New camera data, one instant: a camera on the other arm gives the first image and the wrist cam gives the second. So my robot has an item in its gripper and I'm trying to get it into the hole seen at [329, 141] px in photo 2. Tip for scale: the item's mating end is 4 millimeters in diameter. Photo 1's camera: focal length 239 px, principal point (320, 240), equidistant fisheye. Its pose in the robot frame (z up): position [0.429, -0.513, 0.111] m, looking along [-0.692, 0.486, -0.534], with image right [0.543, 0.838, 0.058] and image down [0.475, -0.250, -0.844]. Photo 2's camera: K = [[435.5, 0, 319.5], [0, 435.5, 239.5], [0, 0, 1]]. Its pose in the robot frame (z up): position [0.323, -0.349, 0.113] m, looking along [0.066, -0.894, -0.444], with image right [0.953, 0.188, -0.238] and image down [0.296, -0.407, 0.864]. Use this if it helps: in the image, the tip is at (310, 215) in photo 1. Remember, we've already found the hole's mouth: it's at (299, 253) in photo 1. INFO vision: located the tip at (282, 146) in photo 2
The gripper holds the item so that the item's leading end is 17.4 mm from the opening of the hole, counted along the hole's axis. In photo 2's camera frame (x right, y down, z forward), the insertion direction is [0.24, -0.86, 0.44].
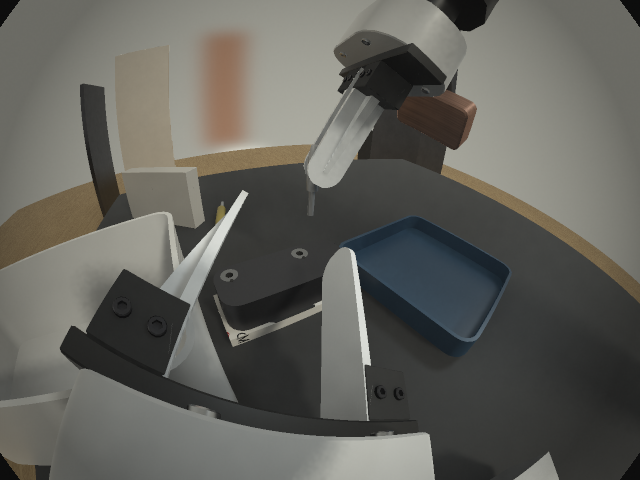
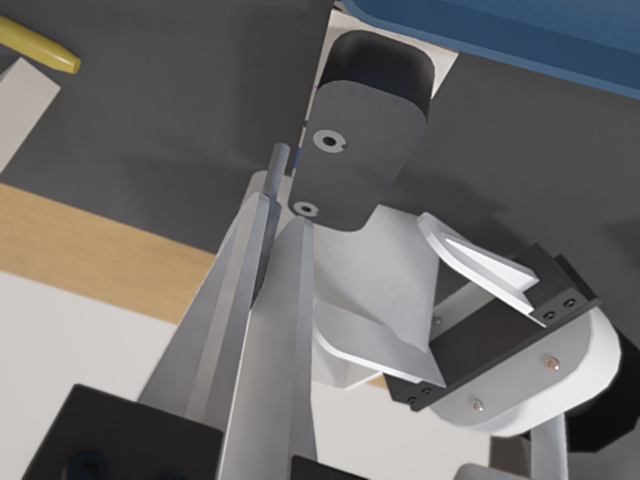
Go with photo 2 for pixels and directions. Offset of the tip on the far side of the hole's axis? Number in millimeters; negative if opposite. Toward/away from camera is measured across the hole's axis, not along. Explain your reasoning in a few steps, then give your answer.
Photo 2: tip at (282, 146), hole at (329, 141)
Photo 1: tip at (310, 215), hole at (299, 253)
Let g be the gap along the axis, d the offset away from photo 2's camera, and s the offset to the right in photo 2
s ≈ -12.0 mm
In photo 2 it looks 4.7 mm out along the axis: 0.78 g + 0.63 d + 0.04 s = 4.7
In photo 1 it looks 24.0 mm out along the axis: 0.81 g - 0.27 d - 0.52 s = 24.0
Solving: g = 17.5 mm, d = -13.4 mm
Answer: -13.4

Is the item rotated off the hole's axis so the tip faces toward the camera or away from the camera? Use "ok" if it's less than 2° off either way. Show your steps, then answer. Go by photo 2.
If it were straight, the item would be seen about 54° from end-on
It's seen about 54° from end-on
Its back end leans 54 - 54 = 0°
Answer: ok

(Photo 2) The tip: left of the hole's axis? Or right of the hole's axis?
Left

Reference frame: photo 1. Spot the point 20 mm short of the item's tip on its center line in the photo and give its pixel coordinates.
(312, 186)

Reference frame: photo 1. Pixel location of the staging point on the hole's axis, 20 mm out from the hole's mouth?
(299, 224)

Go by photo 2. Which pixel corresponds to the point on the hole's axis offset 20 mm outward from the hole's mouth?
(313, 194)

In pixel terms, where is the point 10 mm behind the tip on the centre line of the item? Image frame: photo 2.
(274, 177)

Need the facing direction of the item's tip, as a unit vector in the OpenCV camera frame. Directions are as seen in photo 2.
[0.18, -0.88, 0.43]

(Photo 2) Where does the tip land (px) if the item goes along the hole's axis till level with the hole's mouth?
(300, 98)

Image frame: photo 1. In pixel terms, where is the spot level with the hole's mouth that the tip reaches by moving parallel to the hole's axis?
(309, 238)
